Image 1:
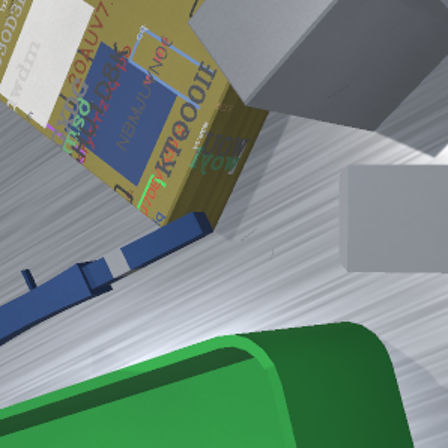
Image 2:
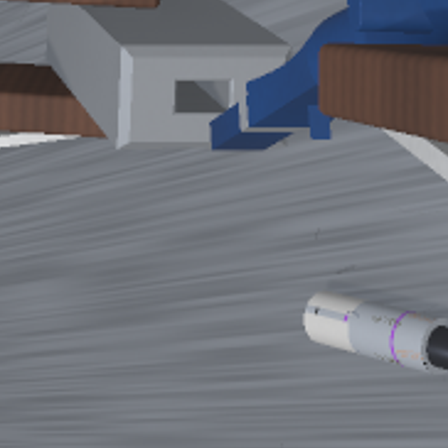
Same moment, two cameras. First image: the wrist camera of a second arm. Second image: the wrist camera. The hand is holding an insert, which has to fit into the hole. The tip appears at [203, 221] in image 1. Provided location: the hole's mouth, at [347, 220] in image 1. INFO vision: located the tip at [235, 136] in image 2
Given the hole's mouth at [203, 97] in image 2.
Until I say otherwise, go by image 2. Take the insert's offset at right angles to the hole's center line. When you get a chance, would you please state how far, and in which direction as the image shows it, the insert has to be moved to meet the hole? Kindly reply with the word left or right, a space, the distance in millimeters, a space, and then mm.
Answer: right 2 mm
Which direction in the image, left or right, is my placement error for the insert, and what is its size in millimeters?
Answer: Left, 2 mm
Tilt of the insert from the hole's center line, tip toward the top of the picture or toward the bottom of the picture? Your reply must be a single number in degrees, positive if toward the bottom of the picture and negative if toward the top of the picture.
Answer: 27
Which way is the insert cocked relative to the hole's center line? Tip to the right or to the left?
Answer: left
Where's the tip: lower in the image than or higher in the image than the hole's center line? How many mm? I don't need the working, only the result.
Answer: 0 mm
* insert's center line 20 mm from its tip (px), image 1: [79, 284]
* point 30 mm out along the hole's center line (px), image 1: [136, 219]
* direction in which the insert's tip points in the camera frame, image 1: [0.89, -0.45, -0.11]
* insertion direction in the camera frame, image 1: [0.99, 0.00, -0.12]
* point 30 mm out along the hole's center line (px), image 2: [279, 164]
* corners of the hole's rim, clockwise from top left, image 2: [177, 81], [231, 81], [229, 112], [176, 113]
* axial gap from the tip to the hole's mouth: 20 mm
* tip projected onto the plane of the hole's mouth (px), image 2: [190, 94]
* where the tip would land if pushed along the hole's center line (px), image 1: [345, 222]
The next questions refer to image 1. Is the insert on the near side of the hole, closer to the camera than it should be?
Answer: Yes
